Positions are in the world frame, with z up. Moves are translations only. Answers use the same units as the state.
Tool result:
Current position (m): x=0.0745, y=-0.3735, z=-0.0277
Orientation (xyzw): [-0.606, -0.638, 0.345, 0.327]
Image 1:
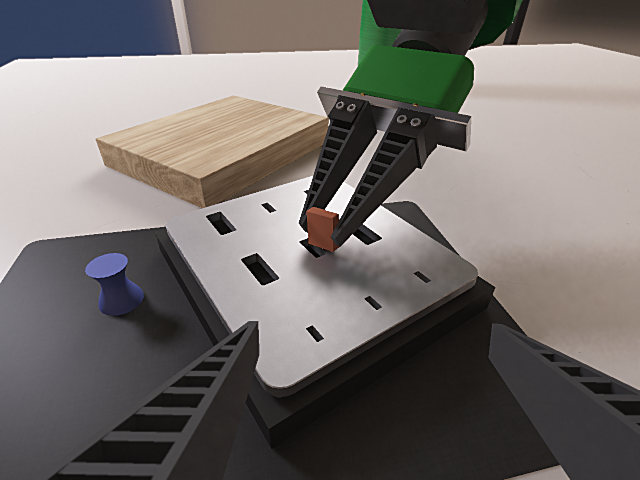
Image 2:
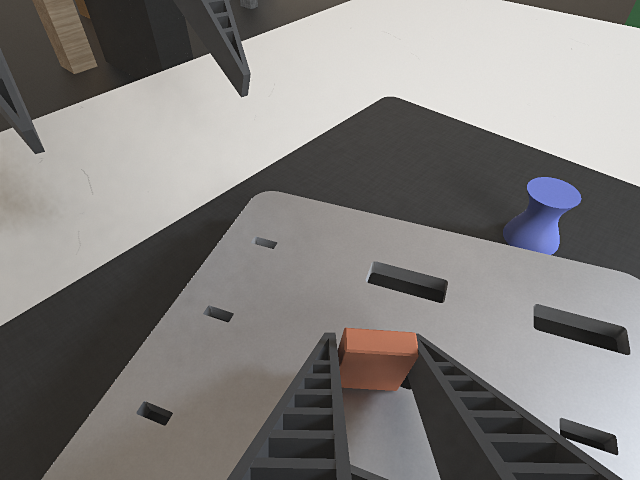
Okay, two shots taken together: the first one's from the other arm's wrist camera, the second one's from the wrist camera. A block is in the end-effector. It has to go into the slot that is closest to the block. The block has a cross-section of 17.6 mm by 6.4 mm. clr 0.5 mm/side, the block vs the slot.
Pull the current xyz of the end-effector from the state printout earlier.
x=0.0745, y=-0.3735, z=-0.0277
